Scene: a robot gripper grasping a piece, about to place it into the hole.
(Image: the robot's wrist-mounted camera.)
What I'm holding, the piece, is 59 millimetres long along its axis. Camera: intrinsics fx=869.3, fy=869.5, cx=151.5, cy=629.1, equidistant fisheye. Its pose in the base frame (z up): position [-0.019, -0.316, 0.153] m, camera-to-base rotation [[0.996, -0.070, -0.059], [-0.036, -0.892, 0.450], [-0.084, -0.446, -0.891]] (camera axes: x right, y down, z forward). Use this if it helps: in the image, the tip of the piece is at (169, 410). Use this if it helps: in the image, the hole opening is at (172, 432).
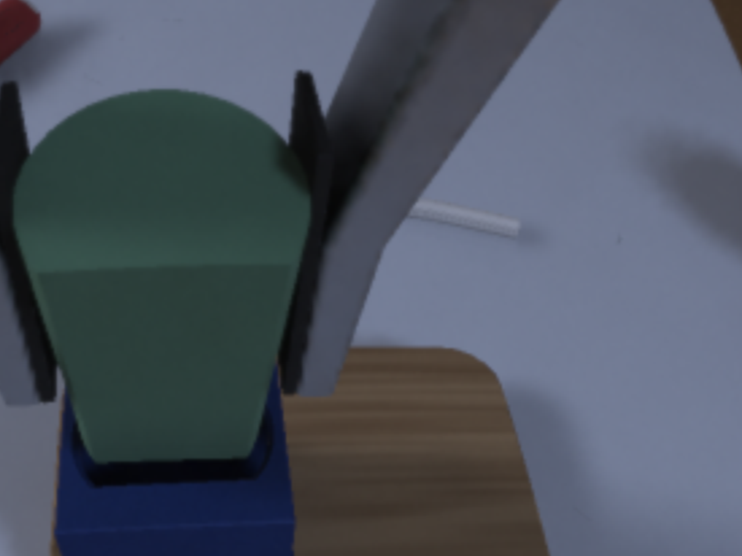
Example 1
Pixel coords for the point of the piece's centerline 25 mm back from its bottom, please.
(166, 342)
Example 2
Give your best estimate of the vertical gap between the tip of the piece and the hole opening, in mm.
5
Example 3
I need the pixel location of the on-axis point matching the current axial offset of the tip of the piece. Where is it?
(170, 413)
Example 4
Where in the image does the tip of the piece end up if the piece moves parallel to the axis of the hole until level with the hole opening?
(171, 430)
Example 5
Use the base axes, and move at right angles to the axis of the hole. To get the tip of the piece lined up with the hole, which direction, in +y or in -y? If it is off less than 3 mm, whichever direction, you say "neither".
neither
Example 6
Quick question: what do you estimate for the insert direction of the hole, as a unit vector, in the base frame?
[0.00, 0.00, -1.00]
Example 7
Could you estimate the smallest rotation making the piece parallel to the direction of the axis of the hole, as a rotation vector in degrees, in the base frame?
[-20, -2, 0]
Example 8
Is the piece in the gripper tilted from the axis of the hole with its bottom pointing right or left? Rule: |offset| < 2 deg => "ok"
ok
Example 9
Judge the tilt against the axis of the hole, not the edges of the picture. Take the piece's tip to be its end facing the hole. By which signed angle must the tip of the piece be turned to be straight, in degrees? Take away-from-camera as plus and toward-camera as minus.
-20°
